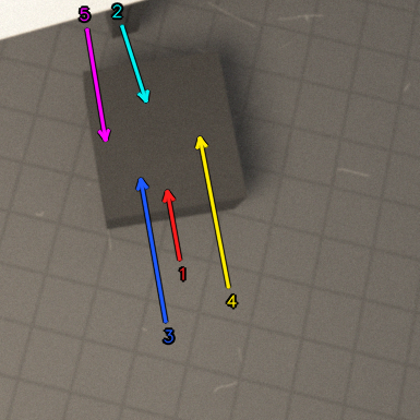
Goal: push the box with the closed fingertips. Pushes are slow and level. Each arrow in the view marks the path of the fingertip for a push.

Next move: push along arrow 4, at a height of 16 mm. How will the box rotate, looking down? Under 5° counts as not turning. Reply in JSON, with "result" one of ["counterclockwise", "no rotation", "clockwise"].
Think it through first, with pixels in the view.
The push goes from (228, 287) to (199, 138).
In the view, it goes mostly up.
The center of mass is at (161, 142).
The push's line passes right of the center of mass.
Pushing up, right of the center of mass, turns it counterclockwise.
Answer: {"result": "counterclockwise"}
